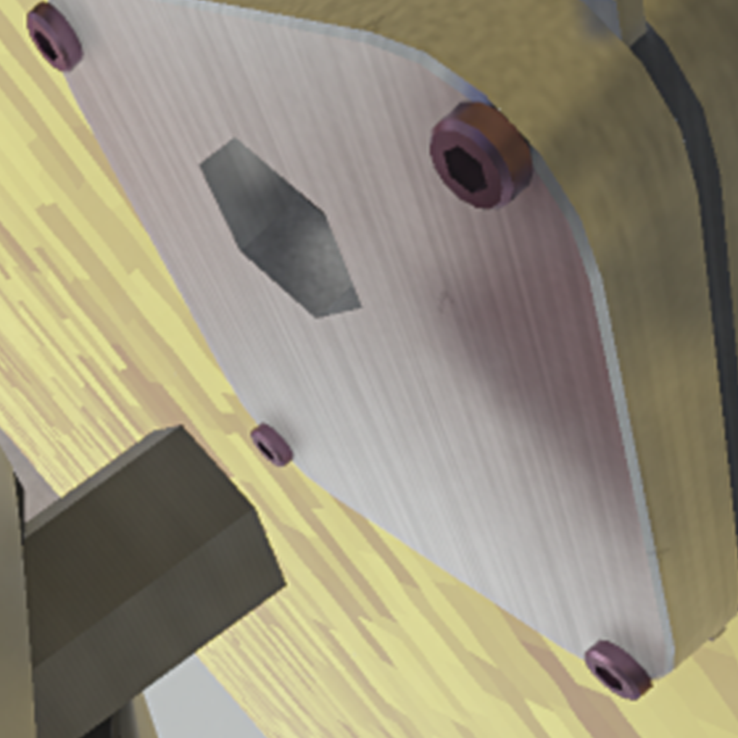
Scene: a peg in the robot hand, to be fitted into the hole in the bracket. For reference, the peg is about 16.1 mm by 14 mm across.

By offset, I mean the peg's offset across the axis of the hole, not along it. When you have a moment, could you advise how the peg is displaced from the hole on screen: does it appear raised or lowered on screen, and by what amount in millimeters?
Lowered, 12 mm
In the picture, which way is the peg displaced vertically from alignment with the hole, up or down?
Down
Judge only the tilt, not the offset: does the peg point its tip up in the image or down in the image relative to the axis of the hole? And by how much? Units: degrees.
Down, 6°
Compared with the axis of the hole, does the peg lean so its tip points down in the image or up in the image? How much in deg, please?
Down, 6°
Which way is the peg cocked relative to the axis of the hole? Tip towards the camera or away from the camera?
Away
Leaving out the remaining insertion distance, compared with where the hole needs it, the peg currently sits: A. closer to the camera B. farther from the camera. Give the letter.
A
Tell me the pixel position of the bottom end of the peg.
(217, 505)
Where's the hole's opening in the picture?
(277, 234)
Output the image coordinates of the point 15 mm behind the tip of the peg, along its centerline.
(55, 623)
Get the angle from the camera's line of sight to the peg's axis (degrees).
76°
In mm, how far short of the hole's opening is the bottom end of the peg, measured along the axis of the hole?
19 mm
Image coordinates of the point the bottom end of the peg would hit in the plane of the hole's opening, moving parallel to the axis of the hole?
(412, 331)
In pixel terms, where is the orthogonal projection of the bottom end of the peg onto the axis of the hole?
(98, 395)
